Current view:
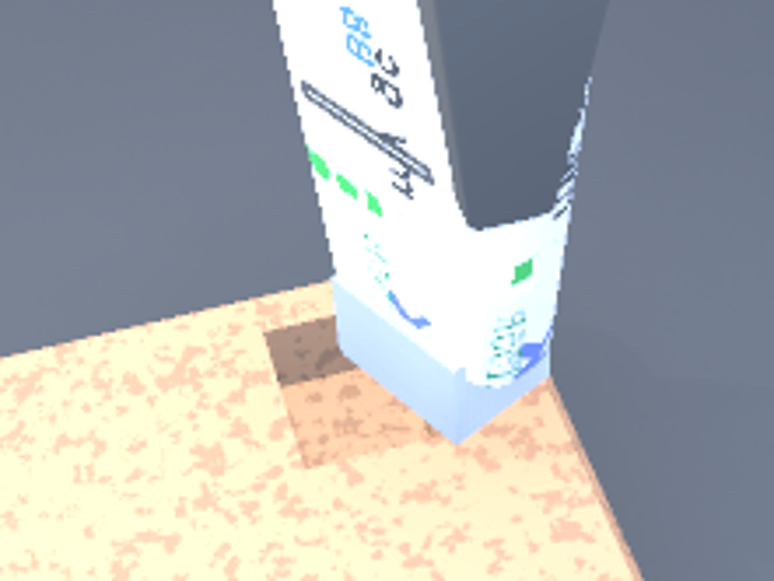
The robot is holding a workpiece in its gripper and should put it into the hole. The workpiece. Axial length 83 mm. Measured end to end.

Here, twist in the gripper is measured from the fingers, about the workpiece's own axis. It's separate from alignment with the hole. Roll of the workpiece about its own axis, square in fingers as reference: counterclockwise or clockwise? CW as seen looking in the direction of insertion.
counterclockwise
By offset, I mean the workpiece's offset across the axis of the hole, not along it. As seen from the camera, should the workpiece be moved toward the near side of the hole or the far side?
near
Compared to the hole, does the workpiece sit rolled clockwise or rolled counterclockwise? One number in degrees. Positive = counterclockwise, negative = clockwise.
27
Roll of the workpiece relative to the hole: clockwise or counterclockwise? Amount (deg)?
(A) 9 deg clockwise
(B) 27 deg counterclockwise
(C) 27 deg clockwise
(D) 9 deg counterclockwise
B
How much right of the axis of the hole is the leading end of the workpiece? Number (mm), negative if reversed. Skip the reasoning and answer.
13.4
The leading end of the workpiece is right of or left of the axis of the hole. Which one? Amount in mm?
13.4 mm right
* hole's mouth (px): (351, 381)
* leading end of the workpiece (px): (443, 367)
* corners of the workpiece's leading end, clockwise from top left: (345, 355), (431, 295), (544, 379), (456, 445)
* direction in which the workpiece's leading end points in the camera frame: [0.07, 0.70, 0.71]
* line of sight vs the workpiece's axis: 42 deg
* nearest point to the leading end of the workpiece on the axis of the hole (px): (351, 380)
